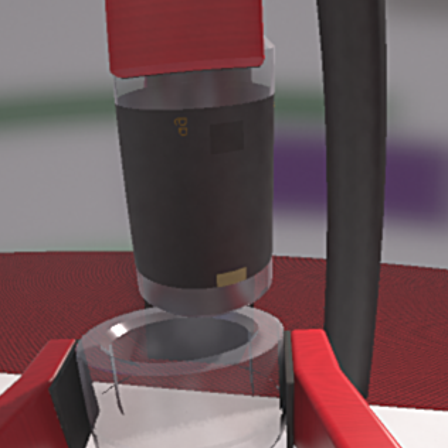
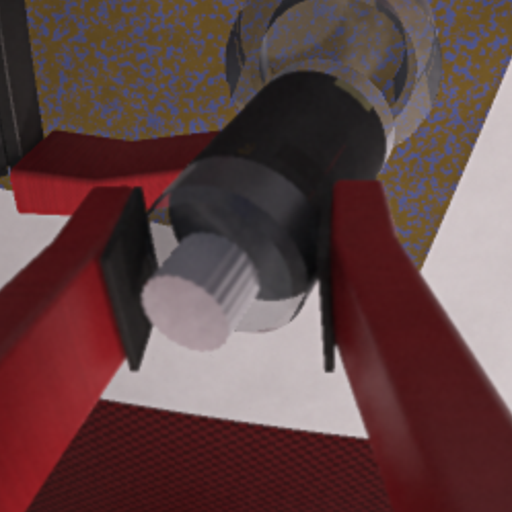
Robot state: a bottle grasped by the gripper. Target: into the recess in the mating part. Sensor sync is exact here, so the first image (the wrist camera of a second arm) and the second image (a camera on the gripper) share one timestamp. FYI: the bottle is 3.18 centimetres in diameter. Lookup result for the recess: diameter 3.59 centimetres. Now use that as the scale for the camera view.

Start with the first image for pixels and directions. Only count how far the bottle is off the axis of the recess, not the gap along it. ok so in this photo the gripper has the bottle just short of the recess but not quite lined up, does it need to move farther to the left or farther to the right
farther to the left
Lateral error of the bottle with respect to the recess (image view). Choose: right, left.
Right
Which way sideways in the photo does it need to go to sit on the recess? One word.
left
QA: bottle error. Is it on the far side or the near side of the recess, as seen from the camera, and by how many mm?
Near side, 1.2 mm
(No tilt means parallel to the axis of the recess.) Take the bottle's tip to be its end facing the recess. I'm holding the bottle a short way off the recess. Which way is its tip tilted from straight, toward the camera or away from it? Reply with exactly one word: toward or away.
away
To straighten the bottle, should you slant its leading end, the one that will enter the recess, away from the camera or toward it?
toward
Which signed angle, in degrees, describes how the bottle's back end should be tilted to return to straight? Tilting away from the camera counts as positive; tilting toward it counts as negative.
+17°
